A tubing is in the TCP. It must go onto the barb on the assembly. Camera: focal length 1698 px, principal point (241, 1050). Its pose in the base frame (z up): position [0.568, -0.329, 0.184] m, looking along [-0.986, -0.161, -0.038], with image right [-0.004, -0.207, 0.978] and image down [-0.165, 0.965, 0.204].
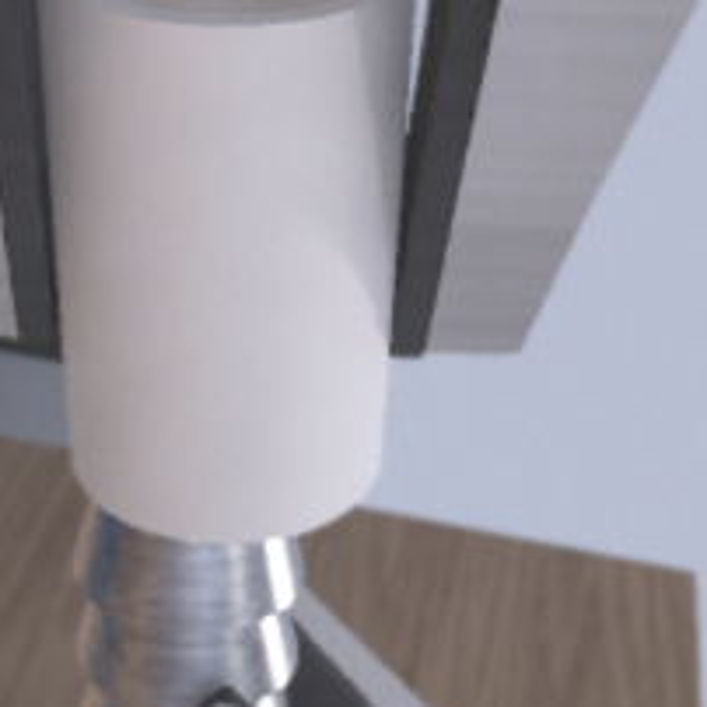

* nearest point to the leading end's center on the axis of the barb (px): (191, 403)
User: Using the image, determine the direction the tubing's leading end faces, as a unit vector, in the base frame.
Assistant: [-0.88, 0.47, 0.09]
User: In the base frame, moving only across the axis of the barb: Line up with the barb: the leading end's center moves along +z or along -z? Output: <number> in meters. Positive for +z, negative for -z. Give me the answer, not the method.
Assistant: -0.0037
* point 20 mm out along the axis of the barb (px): (194, 194)
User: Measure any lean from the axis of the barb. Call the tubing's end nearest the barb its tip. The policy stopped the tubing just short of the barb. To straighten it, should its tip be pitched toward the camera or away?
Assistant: Its tip should be pitched toward the camera.
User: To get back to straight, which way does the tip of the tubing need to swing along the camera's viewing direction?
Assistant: Toward the camera
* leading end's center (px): (226, 455)
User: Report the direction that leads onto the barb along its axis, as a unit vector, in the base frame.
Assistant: [-0.84, 0.54, 0.08]
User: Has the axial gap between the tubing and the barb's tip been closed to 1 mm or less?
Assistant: no
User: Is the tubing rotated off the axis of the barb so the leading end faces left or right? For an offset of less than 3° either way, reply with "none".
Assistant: none
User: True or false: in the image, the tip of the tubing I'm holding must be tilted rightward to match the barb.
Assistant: False
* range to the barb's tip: 13.0 cm
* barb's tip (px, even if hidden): (189, 484)
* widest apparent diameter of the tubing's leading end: 307 px
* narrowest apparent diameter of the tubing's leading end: 173 px
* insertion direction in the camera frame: [-0.04, 0.68, 0.73]
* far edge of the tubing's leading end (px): (226, 372)
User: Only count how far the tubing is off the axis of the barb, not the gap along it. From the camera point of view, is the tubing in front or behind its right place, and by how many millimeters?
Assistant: In front, 7.2 mm
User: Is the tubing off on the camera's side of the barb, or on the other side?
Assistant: the camera's side
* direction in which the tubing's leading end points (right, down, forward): [-0.01, 0.62, 0.78]
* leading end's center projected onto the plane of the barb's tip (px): (223, 537)
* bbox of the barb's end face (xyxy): [96, 438, 282, 533]
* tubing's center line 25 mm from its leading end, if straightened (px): (239, 38)
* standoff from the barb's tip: 0.0061 m
